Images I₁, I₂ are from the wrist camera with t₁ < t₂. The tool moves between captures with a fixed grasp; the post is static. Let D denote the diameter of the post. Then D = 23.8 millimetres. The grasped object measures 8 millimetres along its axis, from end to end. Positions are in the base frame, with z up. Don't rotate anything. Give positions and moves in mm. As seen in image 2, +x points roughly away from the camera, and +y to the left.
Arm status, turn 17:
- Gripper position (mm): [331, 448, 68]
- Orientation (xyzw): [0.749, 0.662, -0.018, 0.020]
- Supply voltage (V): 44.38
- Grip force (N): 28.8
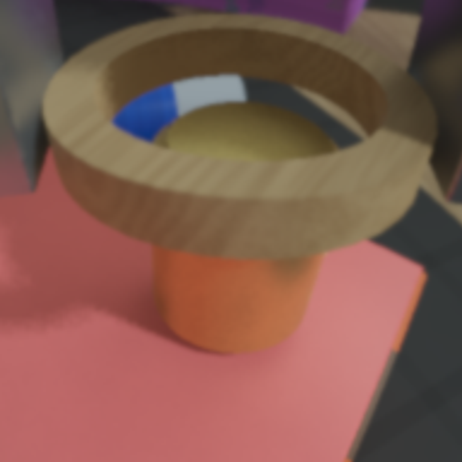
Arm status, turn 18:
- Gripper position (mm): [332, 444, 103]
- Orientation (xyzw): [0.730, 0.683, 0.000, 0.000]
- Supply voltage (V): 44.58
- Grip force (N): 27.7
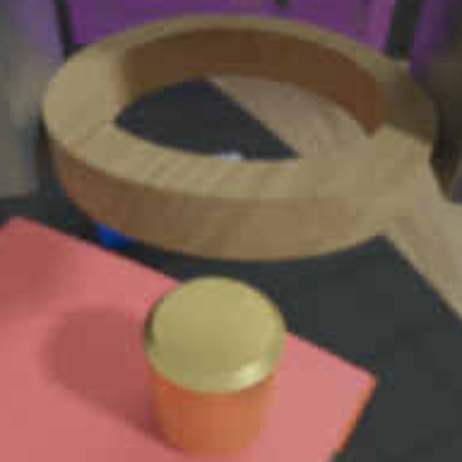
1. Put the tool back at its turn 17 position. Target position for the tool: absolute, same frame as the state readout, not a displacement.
[331, 448, 68]
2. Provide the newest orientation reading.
[0.730, 0.683, 0.000, 0.000]
